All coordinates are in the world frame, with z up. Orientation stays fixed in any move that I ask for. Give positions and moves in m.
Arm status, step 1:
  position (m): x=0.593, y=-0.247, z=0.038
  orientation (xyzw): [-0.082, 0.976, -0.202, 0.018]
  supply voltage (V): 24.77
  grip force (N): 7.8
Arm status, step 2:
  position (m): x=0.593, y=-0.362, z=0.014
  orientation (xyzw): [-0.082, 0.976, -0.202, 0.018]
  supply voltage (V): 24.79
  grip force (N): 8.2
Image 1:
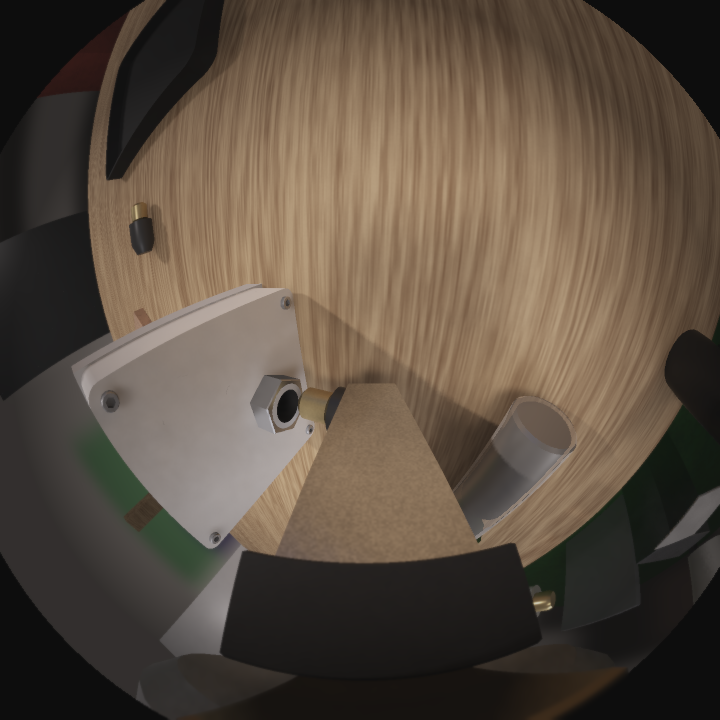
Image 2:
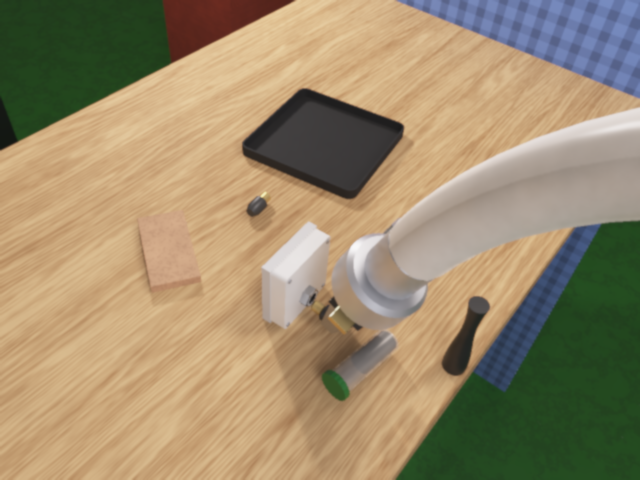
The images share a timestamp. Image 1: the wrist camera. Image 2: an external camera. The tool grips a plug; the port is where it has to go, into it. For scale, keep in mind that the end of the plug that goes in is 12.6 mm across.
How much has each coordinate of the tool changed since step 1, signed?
x=0.000, y=-0.115, z=-0.024
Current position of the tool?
x=0.593, y=-0.362, z=0.014
